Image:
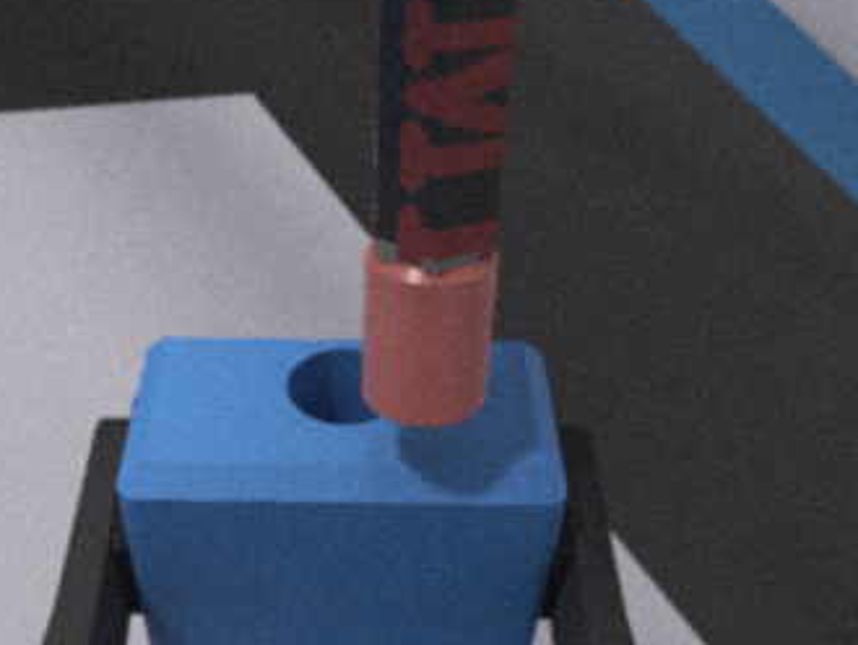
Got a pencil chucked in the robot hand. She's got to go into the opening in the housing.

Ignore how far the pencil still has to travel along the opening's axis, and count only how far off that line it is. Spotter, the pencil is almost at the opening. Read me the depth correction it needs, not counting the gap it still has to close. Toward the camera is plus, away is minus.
-10 mm

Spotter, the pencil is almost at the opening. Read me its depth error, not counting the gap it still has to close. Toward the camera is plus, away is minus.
+10 mm

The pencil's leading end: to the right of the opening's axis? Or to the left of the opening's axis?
Right

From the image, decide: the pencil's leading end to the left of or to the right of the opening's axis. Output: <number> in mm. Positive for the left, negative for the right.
-7

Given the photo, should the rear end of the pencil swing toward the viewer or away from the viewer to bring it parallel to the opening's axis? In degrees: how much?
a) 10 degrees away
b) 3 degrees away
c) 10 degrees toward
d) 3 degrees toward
c

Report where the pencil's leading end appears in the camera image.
(422, 401)

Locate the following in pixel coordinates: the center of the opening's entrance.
(344, 385)

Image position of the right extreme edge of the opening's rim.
(401, 388)

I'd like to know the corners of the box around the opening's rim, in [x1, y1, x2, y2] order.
[286, 348, 401, 425]

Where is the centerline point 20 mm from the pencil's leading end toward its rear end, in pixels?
(435, 177)

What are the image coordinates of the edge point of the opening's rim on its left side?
(286, 382)

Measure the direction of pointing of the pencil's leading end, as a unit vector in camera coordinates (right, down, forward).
[-0.01, 0.83, 0.55]

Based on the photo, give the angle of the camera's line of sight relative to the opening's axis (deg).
48 degrees

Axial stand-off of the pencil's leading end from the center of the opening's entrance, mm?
7 mm

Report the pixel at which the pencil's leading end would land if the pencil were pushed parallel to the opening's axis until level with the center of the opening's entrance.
(418, 460)

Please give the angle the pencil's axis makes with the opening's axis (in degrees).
10 degrees
